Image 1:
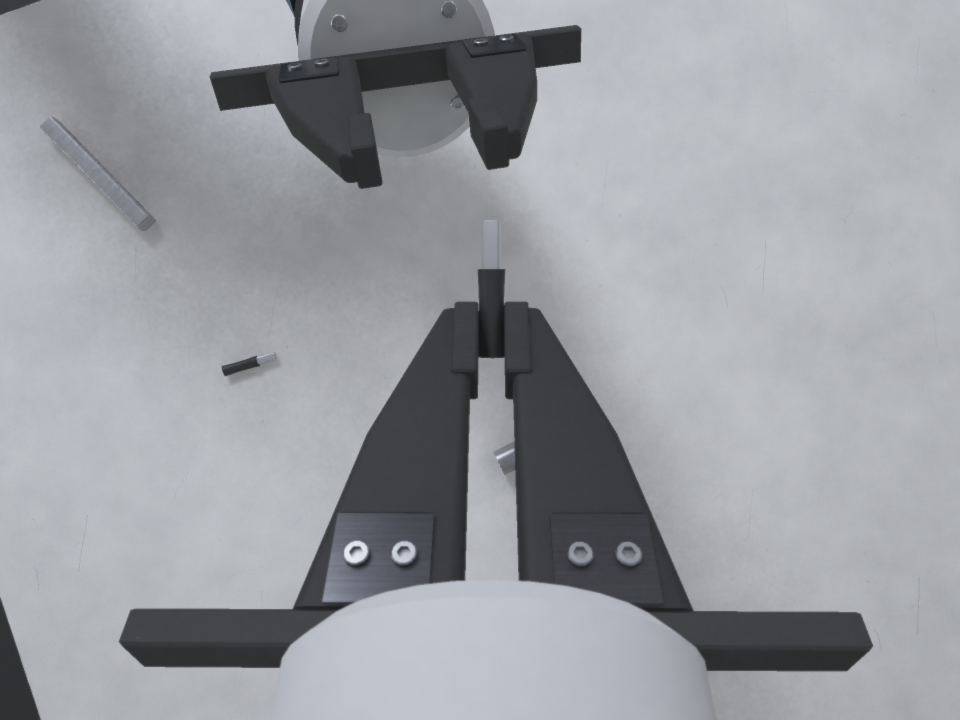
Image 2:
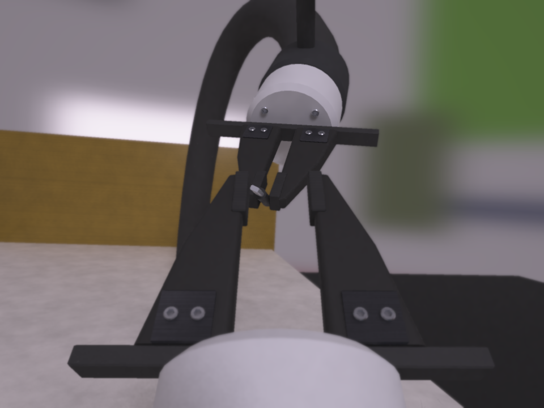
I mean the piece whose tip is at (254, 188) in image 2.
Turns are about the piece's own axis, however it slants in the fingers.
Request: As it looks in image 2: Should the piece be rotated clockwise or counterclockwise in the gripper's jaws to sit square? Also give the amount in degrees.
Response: counterclockwise, 20 degrees
